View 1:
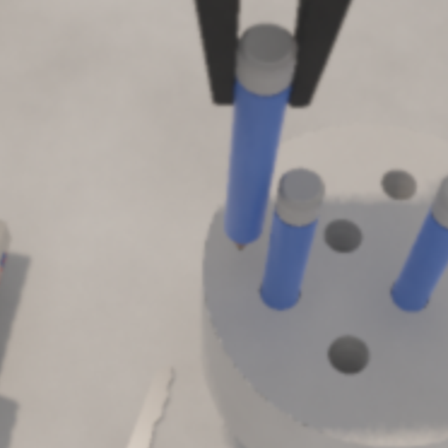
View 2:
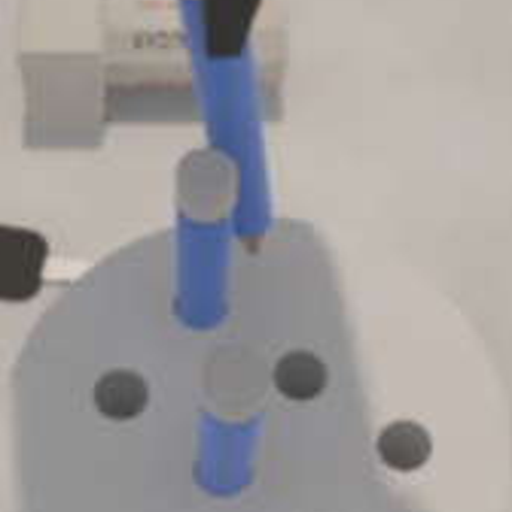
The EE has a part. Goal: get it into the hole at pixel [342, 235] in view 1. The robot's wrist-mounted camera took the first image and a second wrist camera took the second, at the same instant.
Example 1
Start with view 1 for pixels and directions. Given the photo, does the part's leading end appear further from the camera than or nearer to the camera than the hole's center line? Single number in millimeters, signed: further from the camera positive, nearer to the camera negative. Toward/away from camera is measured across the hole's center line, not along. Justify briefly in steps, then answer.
View 1: leading end at [240, 249], hole at [342, 235]
View 2: leading end at [253, 253], hole at [300, 375]
Let g be the gap along the axis, d the offset away from view 1's camera, and s the offset to the right in view 1
s ≈ -26.1 mm
In view 1 it looks -11.3 mm out along the axis: 0.52 g + 0.85 d + 0.1 s = -11.3
In view 2 it looks -16.0 mm across the axis (right is positive): 0.98 d + 0.22 s = -16.0
Solving: g = 0.4 mm, d = -10.5 mm
Answer: -10.5
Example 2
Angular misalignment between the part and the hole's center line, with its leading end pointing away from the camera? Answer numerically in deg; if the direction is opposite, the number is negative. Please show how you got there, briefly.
Leading end at [240, 249]
50 mm back along its center line: [252, 163]
If it were straight, that would be at [251, 136]
The difference has a component of 25.3 px nearer to the camera
At about 3.86 px/mm, that's 25.3 / 3.86 = 6.6 mm
Its tail end leans asin(6.6 / 50) = 8° that way, so its leading end points further from the camera
Answer: 8
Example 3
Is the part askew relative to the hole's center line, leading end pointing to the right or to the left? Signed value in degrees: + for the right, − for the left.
-2
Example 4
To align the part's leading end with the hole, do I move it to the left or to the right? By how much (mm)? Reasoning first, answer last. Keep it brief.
Leading end at [240, 249], hole at [342, 235]
Gap along the axis ≈ 0.2 mm
Pushed straight in, it lands at [240, 249]
Its miss has a component of 97.8 px to the left
Scale that way ≈ 3.75 px/mm
Offset = 97.8 / 3.75 = 26.1 mm
Answer: 26.1 mm right
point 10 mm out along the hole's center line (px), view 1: [348, 216]
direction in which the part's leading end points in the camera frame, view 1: [-0.02, 0.51, 0.86]
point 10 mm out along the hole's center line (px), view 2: [306, 355]
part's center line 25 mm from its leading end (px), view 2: [243, 192]
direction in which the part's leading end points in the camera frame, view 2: [0.15, 0.63, 0.76]
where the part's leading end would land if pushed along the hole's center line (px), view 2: [253, 253]
